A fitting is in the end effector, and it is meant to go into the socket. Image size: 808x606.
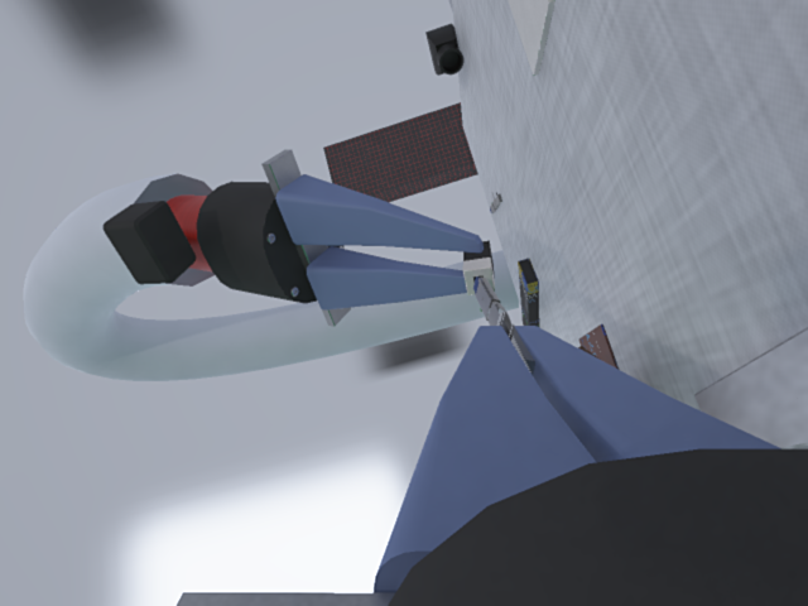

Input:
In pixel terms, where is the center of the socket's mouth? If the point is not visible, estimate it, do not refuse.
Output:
(479, 281)
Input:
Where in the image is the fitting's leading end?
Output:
(478, 283)
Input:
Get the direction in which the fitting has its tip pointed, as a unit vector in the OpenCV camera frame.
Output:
[0.00, -0.28, 0.96]
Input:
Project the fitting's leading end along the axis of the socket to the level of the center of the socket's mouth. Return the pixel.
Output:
(478, 279)
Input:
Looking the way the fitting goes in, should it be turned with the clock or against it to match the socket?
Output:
Against it
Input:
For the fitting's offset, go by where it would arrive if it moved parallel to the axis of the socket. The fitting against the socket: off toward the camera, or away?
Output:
toward the camera
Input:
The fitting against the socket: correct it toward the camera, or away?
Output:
away
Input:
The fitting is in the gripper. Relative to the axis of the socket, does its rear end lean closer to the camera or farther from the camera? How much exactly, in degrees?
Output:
Closer, 20°
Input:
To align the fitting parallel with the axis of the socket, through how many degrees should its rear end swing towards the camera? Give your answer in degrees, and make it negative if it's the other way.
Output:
-20
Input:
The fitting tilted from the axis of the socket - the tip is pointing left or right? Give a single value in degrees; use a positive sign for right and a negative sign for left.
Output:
-7
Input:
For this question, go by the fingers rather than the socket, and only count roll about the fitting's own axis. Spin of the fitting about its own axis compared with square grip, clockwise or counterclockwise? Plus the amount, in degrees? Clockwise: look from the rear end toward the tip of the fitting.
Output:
Hard to tell from this view: somewhere between 34° clockwise and 4° clockwise. I'd look again from closer, or from another side.
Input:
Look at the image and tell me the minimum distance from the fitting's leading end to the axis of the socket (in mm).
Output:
1 mm
